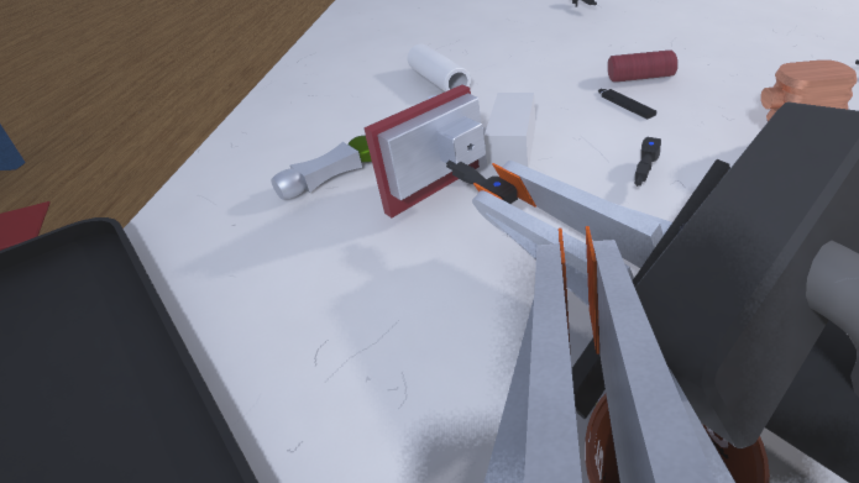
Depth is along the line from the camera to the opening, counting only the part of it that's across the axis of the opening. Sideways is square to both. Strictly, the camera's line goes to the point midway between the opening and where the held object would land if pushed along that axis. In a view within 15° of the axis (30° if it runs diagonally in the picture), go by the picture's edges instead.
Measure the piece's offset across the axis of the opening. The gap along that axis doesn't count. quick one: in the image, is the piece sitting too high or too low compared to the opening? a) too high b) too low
b
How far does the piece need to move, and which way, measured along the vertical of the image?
11.9 mm toward the top
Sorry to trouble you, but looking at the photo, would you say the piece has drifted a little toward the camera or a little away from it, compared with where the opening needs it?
toward
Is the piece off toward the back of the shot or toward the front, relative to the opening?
Toward the front
